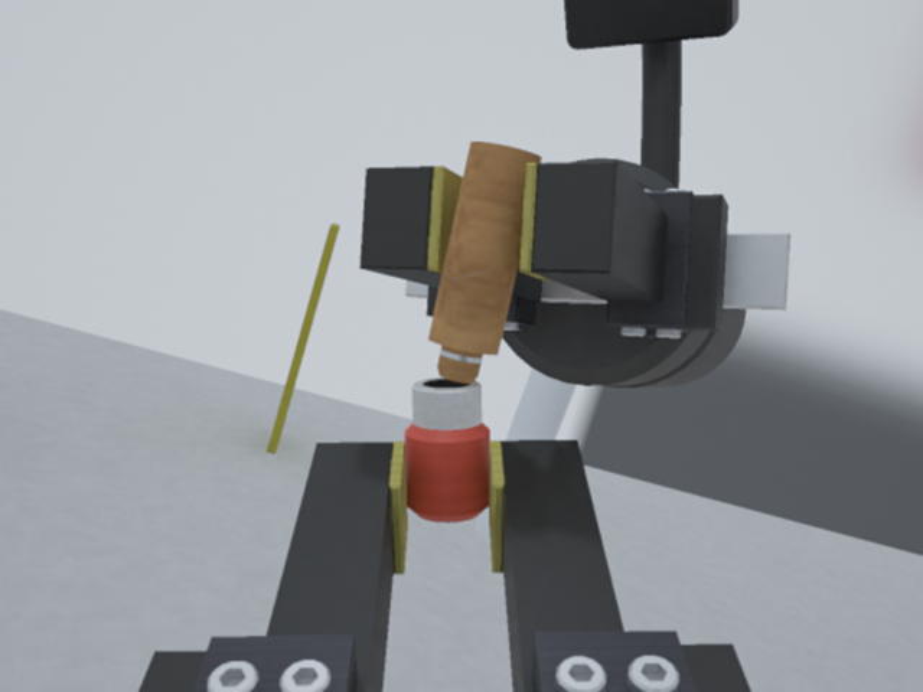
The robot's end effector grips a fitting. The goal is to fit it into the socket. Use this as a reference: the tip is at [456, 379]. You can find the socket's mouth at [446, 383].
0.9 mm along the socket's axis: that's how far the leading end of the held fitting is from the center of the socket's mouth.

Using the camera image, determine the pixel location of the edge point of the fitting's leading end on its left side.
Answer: [439, 375]
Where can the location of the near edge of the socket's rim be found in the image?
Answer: [446, 388]
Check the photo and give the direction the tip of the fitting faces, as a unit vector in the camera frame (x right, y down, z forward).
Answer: [-0.21, 0.97, 0.10]
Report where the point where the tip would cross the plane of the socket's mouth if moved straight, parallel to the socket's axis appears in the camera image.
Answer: [456, 383]
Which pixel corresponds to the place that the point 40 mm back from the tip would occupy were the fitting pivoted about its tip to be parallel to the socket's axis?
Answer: [453, 151]
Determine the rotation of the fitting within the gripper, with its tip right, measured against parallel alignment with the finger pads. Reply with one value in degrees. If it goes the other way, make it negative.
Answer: -11
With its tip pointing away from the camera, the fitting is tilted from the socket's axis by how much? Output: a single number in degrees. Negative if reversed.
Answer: -3
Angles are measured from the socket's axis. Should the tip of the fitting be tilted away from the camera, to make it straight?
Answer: Yes
